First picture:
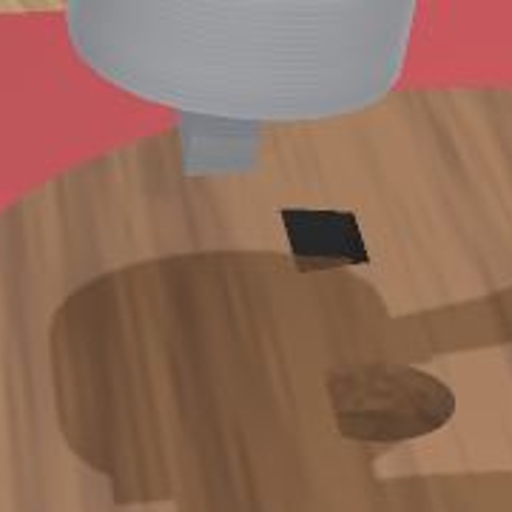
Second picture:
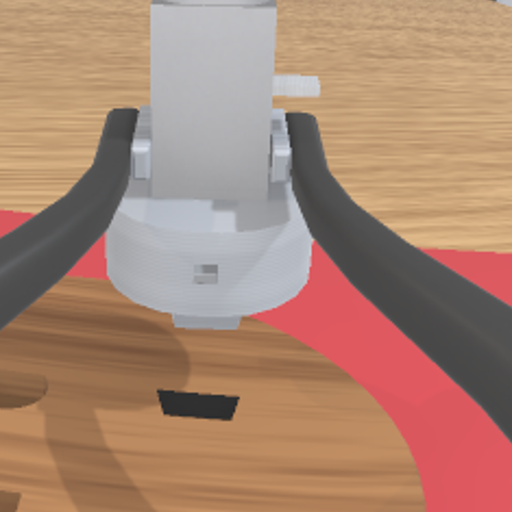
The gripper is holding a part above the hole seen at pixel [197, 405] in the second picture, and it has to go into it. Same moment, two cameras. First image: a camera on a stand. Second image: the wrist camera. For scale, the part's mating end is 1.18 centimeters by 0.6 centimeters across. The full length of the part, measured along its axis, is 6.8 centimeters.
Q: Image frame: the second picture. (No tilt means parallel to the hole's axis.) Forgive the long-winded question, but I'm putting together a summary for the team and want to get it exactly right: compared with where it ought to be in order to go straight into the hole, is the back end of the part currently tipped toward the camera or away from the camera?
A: Toward

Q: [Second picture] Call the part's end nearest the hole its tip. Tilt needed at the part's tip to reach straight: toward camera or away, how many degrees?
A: Toward, 7°

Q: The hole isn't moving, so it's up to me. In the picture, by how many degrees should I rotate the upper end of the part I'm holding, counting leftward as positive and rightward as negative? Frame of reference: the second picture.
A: -4°

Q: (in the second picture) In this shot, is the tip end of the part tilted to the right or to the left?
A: It's tilted to the right.

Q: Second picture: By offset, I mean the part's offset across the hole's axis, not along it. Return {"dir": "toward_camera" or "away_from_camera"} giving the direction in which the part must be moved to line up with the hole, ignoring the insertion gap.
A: {"dir": "toward_camera"}

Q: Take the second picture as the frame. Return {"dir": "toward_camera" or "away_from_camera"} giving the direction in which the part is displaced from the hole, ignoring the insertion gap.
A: {"dir": "away_from_camera"}
